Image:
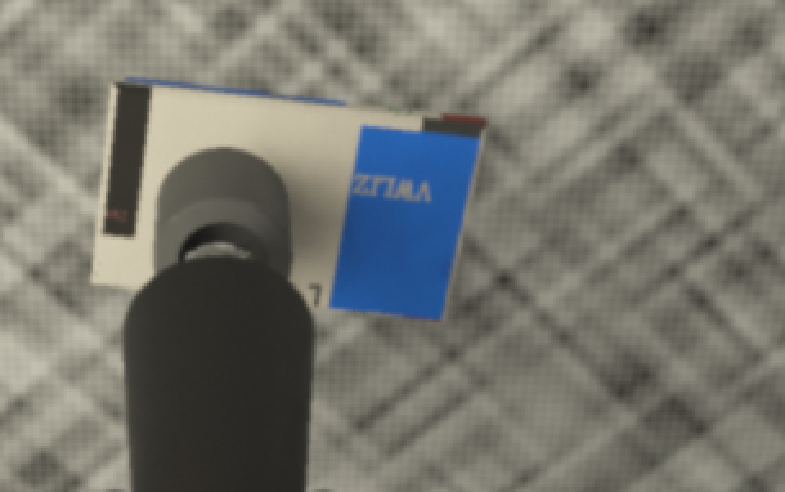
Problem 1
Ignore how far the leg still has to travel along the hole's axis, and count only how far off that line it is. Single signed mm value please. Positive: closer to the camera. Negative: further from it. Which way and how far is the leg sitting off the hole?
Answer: 4.6

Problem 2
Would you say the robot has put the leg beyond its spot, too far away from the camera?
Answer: No
